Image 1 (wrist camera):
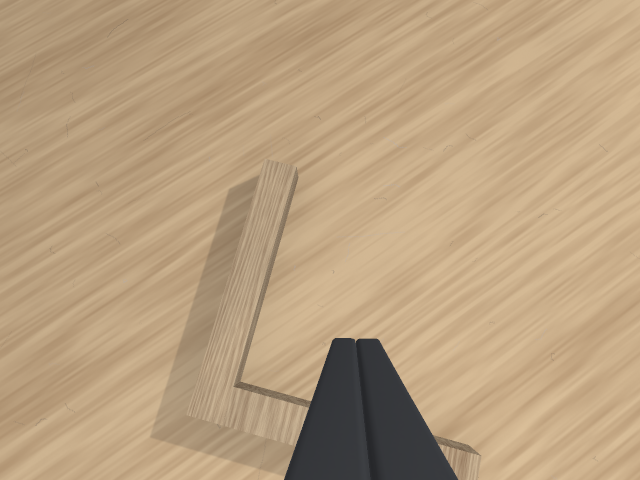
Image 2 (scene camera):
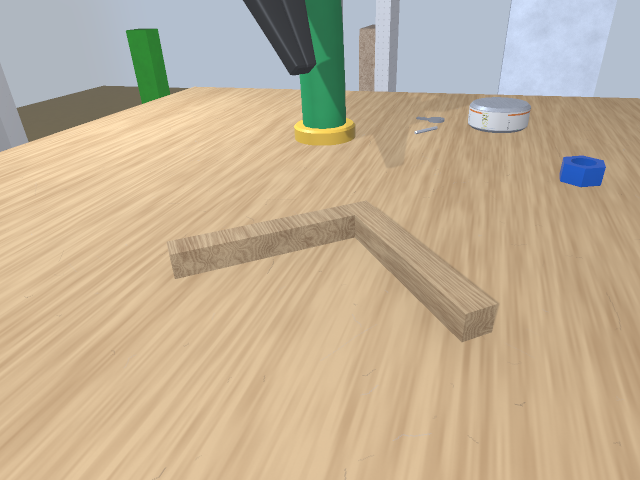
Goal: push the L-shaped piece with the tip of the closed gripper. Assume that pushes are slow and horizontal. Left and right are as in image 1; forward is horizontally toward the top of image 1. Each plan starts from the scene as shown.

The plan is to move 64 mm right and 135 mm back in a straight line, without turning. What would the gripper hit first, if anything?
Nothing

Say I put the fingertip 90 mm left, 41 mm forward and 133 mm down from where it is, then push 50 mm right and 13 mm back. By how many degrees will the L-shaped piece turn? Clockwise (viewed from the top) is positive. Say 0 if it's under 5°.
11

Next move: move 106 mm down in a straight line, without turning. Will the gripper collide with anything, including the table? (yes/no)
no

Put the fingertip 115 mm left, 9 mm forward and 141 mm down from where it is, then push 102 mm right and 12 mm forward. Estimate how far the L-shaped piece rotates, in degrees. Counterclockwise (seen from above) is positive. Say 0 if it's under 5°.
-15

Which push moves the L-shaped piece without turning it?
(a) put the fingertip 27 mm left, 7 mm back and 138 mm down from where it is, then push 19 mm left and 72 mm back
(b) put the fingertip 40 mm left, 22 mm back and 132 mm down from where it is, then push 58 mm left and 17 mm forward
(a)

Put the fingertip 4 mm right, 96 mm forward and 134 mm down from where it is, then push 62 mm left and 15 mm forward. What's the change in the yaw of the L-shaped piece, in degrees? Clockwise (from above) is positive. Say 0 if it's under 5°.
-14

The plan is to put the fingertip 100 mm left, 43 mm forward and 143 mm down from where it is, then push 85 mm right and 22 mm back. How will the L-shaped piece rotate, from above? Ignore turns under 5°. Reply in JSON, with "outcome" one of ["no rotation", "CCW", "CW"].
{"outcome": "CW"}

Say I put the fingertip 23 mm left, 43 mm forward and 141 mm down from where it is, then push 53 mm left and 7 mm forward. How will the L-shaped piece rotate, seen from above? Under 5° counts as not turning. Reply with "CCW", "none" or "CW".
CCW

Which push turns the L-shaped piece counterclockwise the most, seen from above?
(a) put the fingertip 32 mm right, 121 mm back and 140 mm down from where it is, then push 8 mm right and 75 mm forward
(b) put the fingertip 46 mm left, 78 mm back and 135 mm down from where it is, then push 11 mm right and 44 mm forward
(a)
